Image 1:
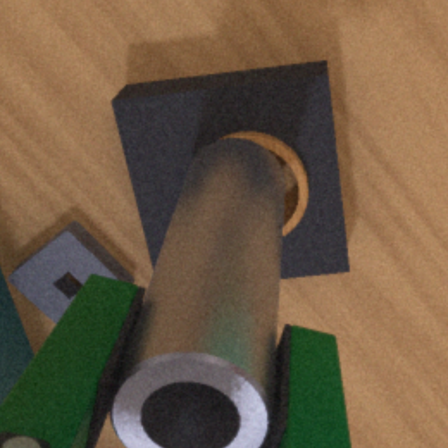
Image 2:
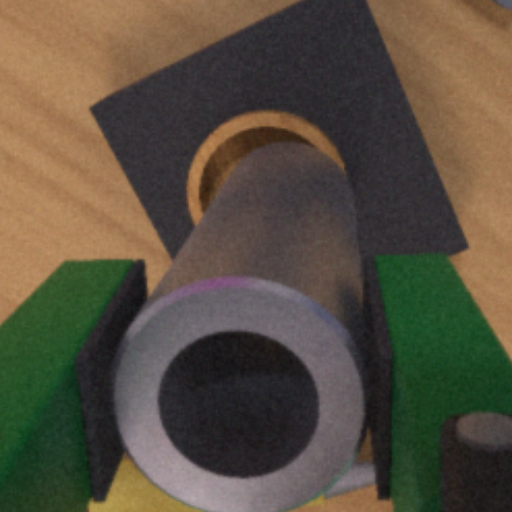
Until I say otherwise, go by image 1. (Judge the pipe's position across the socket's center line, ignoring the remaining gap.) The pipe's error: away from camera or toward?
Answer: Toward the camera.

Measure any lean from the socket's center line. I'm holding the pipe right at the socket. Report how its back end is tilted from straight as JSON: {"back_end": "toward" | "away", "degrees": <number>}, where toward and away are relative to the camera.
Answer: {"back_end": "away", "degrees": 3}

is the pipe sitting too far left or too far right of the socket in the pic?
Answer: too far left
